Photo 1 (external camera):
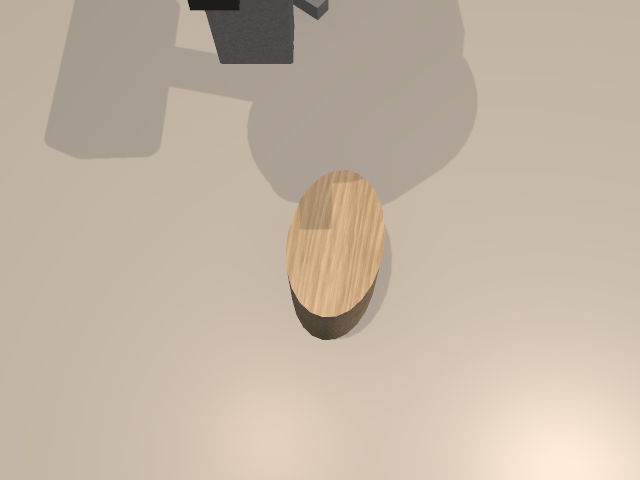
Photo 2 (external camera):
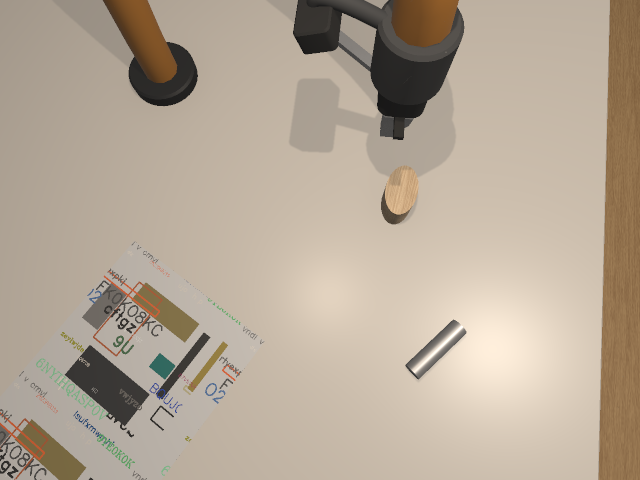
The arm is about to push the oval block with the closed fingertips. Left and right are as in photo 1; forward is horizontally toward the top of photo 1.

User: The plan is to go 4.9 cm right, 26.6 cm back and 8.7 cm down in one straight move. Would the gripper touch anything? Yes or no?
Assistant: No
